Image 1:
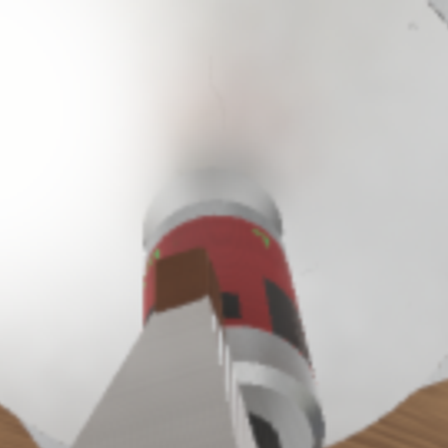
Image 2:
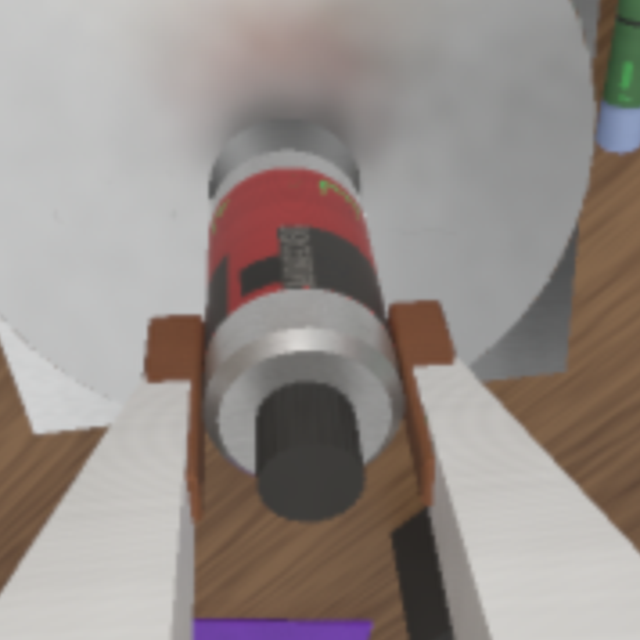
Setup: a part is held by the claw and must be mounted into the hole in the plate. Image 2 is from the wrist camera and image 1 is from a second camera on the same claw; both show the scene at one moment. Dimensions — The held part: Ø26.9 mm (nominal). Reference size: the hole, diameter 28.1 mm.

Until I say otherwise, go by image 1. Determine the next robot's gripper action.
It's lined up and straight, so guide it straight in.
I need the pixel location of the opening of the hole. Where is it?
(212, 236)
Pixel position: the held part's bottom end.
(215, 261)
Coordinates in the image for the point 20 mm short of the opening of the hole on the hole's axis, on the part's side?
(217, 286)
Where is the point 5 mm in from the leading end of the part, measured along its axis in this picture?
(216, 274)
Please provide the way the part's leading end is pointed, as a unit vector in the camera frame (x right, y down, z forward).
[-0.08, -0.63, 0.77]
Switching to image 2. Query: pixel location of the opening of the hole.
(285, 192)
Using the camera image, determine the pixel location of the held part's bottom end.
(286, 217)
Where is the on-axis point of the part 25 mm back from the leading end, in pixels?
(293, 295)
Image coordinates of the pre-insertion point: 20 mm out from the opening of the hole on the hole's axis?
(290, 247)
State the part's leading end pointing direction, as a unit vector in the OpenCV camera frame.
[-0.08, -0.63, 0.77]
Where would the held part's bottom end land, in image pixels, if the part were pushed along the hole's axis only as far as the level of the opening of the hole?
(283, 191)
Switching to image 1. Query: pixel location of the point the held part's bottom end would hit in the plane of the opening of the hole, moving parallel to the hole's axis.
(213, 237)
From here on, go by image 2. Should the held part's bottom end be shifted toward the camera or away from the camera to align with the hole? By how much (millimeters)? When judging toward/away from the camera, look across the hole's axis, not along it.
Away, 0.1 mm
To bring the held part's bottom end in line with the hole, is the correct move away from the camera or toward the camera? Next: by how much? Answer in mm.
Away, 0.1 mm
